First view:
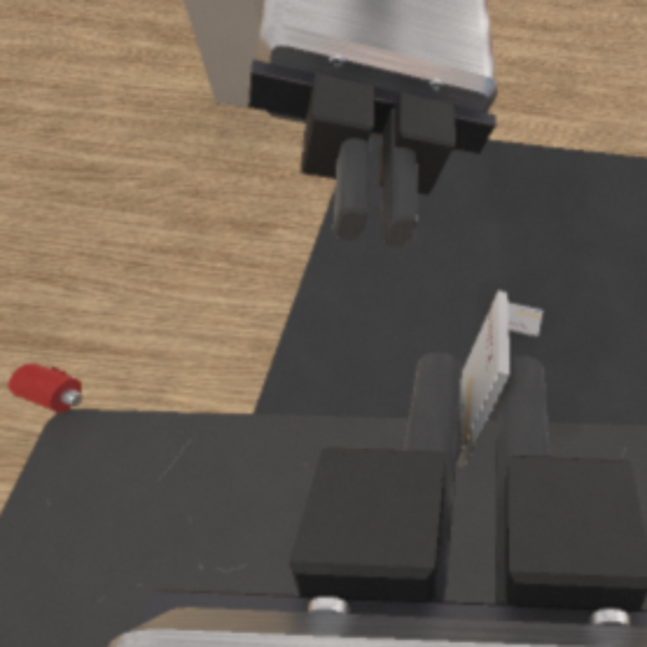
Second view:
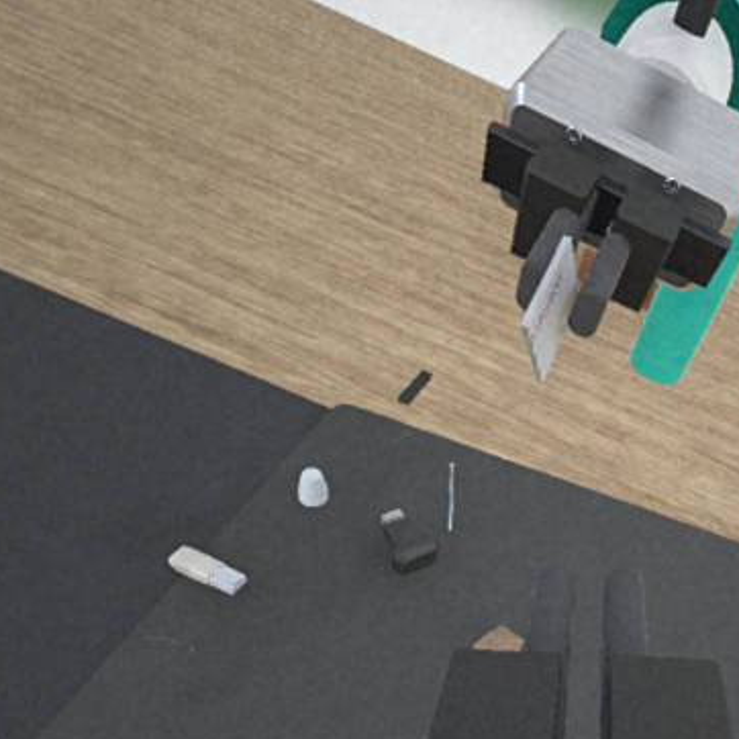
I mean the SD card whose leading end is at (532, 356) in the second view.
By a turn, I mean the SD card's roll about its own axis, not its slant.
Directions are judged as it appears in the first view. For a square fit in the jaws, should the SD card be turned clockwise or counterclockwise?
Counterclockwise
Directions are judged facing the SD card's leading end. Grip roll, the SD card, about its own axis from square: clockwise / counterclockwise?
Counterclockwise
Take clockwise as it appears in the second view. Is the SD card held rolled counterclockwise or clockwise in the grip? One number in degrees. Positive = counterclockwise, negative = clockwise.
19
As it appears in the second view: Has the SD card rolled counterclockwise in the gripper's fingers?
Yes
